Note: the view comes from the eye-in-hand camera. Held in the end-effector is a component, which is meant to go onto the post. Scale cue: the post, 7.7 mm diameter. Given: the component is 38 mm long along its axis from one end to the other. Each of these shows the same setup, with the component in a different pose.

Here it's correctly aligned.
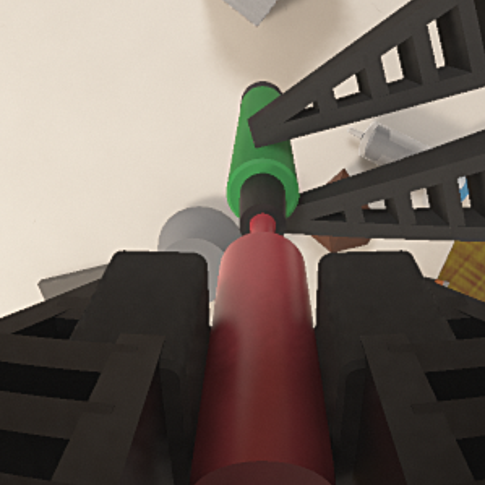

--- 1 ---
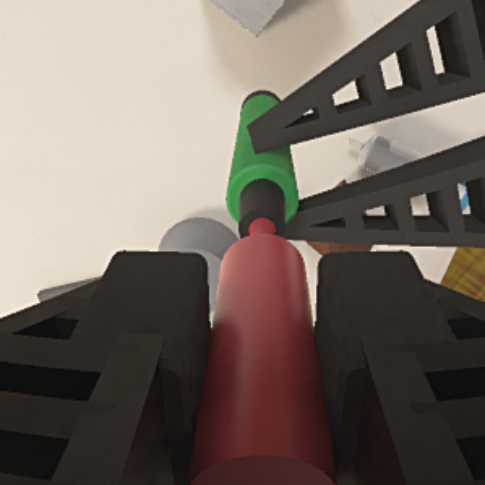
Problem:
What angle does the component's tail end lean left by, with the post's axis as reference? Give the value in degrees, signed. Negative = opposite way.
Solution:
0

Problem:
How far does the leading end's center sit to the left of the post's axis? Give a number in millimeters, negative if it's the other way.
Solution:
-0.1

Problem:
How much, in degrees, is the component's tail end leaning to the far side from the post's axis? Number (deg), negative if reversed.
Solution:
0

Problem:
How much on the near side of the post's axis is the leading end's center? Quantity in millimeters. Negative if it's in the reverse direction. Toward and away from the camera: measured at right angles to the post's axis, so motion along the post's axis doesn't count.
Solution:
0.0

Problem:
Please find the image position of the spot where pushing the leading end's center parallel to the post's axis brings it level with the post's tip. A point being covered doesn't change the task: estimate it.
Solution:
(263, 255)

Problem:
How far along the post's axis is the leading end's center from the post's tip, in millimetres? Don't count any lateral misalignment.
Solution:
4.7 mm
